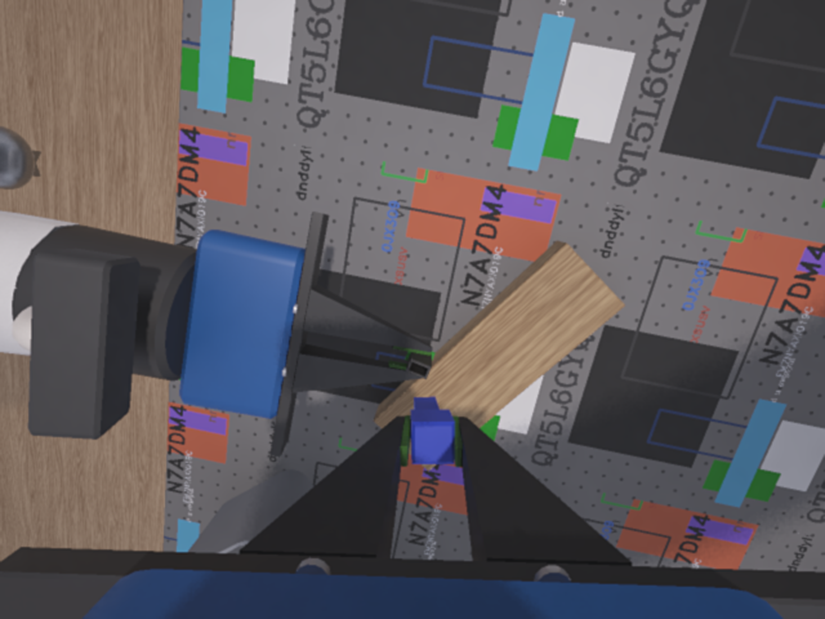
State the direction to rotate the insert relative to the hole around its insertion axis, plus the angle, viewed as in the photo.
clockwise, 23°
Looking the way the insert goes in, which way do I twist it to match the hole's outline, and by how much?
Clockwise, 23°
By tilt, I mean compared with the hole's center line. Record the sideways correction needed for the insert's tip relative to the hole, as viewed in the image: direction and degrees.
Right, 3°
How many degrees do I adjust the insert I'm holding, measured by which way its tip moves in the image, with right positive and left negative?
3°
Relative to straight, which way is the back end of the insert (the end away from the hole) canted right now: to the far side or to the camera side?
Camera side
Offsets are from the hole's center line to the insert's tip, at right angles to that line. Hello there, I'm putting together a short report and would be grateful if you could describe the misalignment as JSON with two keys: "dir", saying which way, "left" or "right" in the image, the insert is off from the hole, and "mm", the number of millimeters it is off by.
{"dir": "right", "mm": 3.9}
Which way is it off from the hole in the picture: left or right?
Right
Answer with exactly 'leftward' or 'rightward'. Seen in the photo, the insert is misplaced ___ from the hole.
rightward
